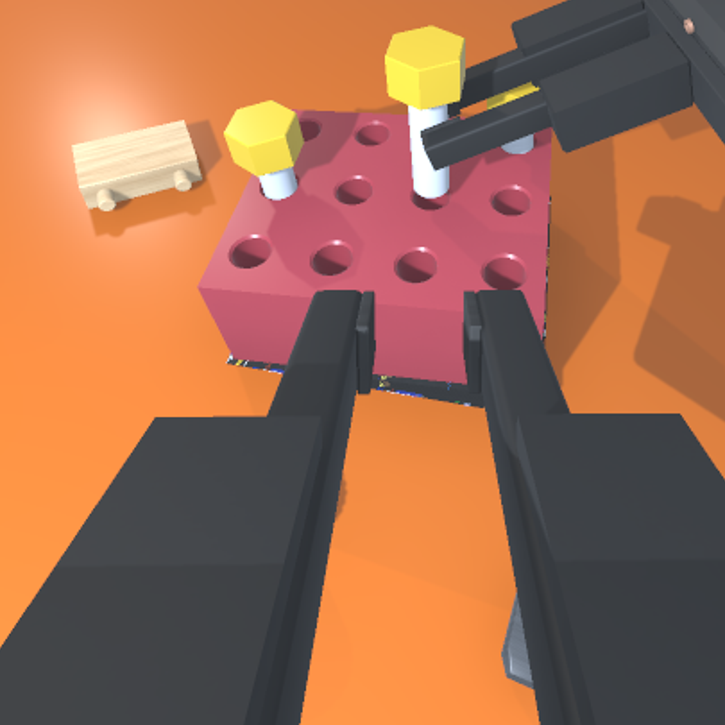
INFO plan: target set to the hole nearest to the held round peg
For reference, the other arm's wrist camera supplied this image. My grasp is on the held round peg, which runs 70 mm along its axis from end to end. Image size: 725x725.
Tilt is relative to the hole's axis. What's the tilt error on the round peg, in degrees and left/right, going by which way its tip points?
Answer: 2° left
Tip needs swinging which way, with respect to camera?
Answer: Away from the camera.
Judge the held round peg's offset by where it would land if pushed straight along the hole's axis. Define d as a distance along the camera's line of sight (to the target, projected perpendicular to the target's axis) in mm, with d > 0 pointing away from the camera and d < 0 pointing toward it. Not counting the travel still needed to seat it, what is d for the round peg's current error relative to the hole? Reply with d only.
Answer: -3
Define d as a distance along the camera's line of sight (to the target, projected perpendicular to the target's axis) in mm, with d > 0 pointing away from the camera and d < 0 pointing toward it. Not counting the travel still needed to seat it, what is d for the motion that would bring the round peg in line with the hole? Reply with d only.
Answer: 3
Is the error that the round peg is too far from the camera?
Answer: No
